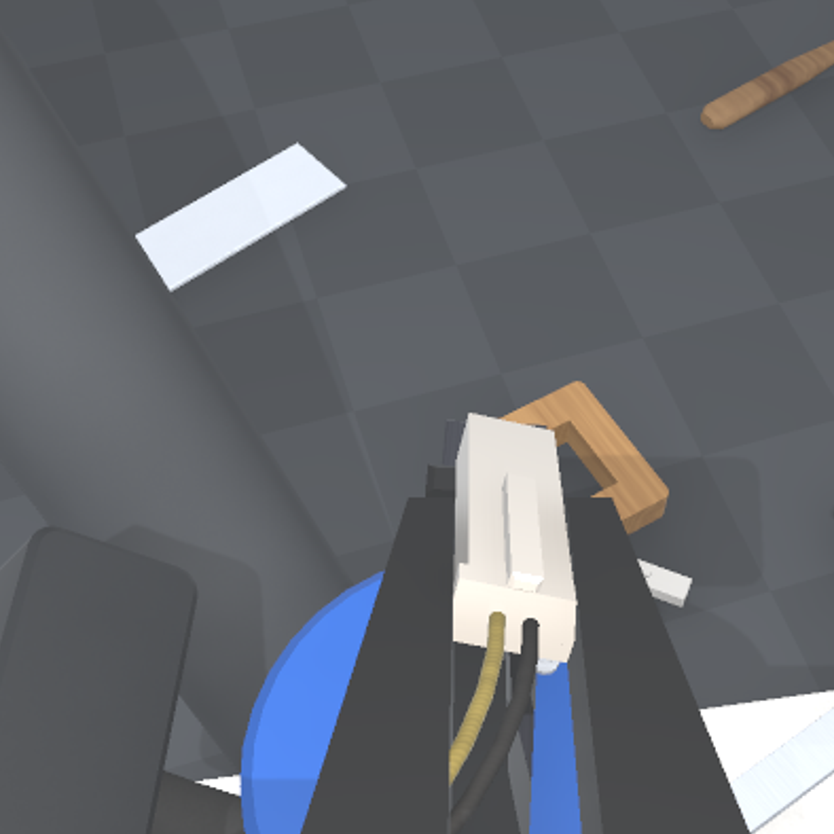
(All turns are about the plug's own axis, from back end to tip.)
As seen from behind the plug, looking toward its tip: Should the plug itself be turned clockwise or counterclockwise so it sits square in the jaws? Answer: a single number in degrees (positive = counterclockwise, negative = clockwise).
14
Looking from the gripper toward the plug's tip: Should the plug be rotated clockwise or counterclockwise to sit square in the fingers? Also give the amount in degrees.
counterclockwise, 14°
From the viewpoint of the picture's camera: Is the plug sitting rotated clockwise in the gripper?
yes
